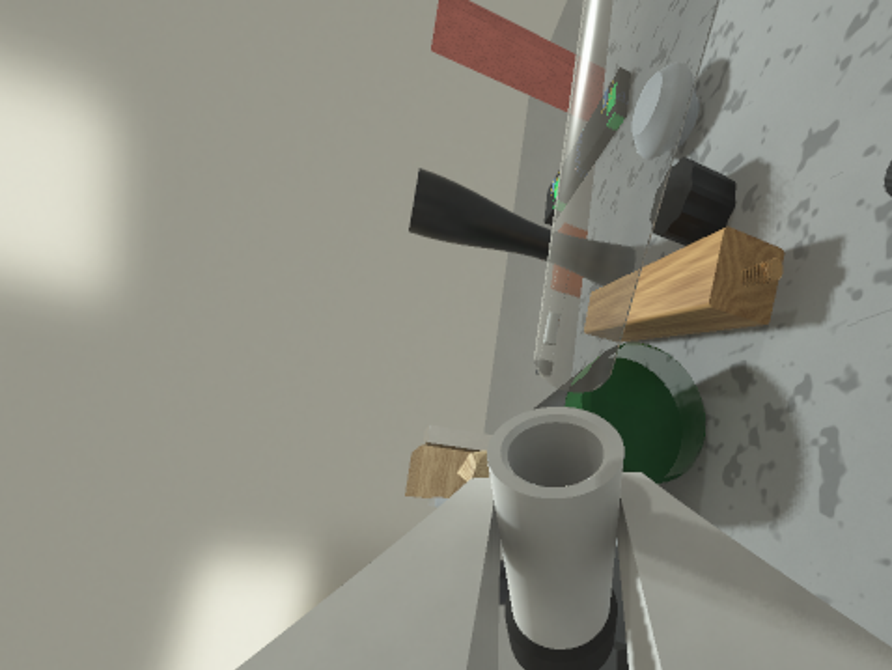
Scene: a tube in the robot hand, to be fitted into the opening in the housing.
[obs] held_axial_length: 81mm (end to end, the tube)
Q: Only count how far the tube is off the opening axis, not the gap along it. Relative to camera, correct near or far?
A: Far
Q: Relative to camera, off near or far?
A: Near
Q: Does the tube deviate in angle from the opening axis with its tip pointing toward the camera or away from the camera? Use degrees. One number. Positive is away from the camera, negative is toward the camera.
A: +5
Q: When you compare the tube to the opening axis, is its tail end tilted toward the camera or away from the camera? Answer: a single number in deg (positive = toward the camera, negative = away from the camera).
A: +5
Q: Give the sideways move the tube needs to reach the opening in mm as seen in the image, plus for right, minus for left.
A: -2 mm
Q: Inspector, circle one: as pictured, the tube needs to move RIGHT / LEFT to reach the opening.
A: Left
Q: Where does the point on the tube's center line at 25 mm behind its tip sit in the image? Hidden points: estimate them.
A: (631, 89)
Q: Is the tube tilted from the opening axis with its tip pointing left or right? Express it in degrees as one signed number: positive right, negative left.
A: -10
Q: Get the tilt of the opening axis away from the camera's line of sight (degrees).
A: 48 degrees
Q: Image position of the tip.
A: (571, 369)
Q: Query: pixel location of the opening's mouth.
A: (555, 447)
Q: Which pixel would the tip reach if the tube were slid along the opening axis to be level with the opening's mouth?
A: (572, 454)
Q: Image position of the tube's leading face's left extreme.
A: (537, 365)
